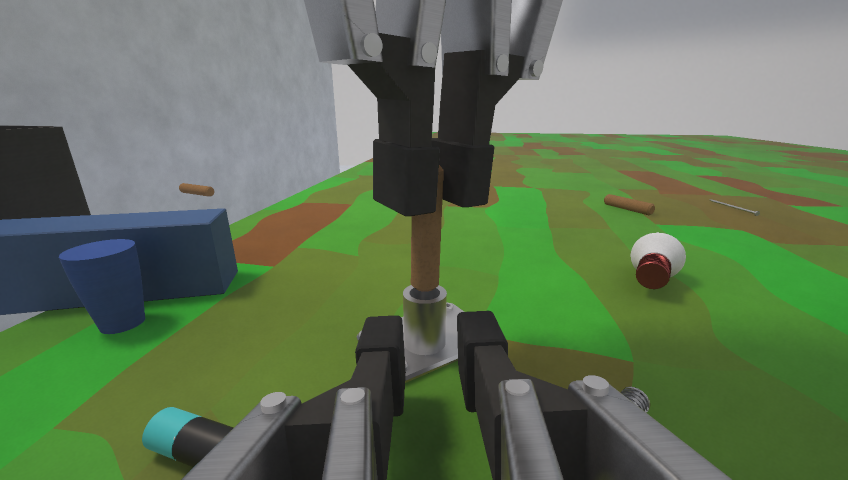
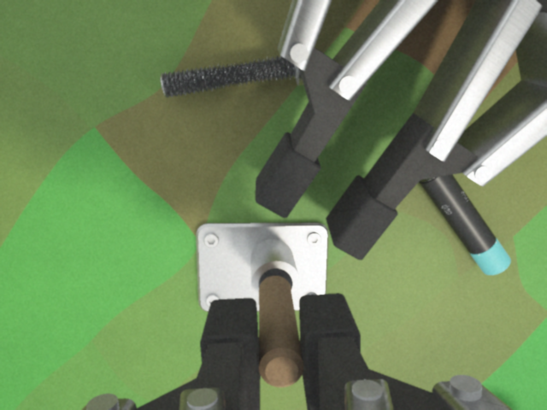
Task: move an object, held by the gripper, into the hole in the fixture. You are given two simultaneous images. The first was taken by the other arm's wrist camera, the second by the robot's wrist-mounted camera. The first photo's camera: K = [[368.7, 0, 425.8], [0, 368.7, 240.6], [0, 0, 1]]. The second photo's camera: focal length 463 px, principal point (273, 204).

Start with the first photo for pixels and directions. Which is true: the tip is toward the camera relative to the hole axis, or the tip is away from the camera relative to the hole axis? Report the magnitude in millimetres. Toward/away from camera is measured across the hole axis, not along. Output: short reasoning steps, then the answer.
The first photo: tip at (424, 286), hole at (424, 292)
The second photo: tip at (274, 289), hole at (275, 284)
Let g be the gap along the axis, d the offset away from the first photo's camera, and s the offset to the right in the first photo
s ≈ 0.0 mm
In the first photo it looks 2.1 mm out along the axis: 0.88 g + 0.47 d = 2.1
In the second photo it looks -0.5 mm across the axis (right is positive): -0.64 d - 0.77 s = -0.5
Solving: g = 2.0 mm, d = 0.8 mm
=> 0.8 mm away
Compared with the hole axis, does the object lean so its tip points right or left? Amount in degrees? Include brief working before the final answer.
Tip at (424, 286)
20 mm back along its center line: (426, 233)
If it were straight, that would be at (424, 233)
The difference has a component of 1.4 px right
At about 2.96 px/mm, that's 1.4 / 2.96 = 0.5 mm
Its rear end leans asin(0.5 / 20) = 1° that way, so its tip points left
=> 1° left
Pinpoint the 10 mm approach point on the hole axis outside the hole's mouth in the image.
(424, 266)
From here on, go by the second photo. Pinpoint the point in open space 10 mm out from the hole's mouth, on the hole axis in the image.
(277, 298)
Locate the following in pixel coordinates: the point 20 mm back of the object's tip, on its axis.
(277, 320)
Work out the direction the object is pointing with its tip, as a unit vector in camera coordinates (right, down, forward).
[-0.03, -0.25, 0.97]
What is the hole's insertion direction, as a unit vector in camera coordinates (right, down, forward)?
[-0.05, -0.26, 0.96]
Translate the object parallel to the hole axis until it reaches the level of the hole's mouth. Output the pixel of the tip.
(274, 286)
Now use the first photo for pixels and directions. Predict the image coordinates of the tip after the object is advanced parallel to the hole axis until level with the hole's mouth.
(424, 291)
